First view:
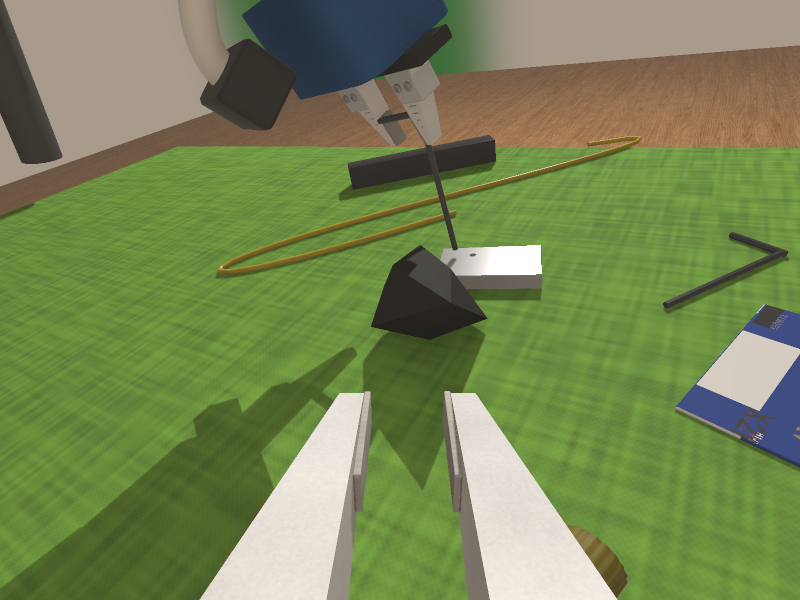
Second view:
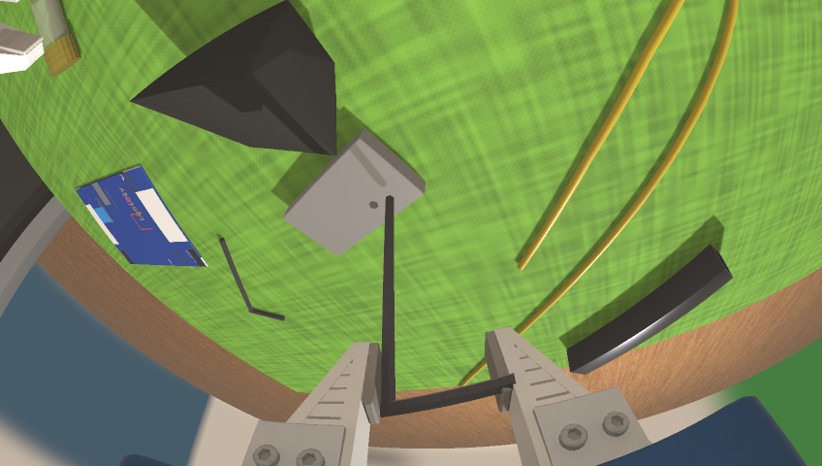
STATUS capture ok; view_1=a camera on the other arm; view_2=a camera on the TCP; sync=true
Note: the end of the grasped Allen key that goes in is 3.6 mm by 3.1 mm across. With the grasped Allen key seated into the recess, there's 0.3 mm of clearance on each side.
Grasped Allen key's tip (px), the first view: (455, 249)
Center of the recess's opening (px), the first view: (472, 254)
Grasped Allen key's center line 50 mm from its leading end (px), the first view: (433, 166)
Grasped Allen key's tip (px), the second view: (389, 198)
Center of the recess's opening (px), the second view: (373, 204)
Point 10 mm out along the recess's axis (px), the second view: (368, 221)
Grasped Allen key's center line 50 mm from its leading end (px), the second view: (388, 306)
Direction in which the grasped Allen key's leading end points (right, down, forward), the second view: [-0.03, -0.64, 0.77]
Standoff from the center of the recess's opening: 4 mm
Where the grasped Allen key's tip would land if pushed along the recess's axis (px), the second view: (391, 192)
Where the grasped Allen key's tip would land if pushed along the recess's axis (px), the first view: (456, 255)

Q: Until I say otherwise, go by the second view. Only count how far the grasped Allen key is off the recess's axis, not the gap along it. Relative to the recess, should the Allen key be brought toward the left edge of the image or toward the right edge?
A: It should be brought toward the left edge.

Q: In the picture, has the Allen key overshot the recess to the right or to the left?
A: It has overshot to the right.

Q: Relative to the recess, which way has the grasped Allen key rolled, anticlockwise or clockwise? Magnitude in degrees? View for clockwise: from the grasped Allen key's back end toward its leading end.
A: Can't tell exactly from this view: probably between 40° clockwise and 5° clockwise. A closer look or another angle would help.

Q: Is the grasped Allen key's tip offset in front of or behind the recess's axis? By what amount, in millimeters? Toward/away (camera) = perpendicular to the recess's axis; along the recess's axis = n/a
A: In front, 8 mm

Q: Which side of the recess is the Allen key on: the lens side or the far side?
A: the lens side

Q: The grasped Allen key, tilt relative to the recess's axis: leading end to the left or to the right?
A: Left

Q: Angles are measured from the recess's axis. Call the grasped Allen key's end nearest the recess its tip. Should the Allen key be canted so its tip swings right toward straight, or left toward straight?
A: Right

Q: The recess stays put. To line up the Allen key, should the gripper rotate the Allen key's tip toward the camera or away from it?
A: Rotate the tip 6° toward the camera.

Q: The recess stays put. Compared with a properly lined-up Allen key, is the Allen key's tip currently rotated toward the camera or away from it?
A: The tip is rotated 6° away from the camera.
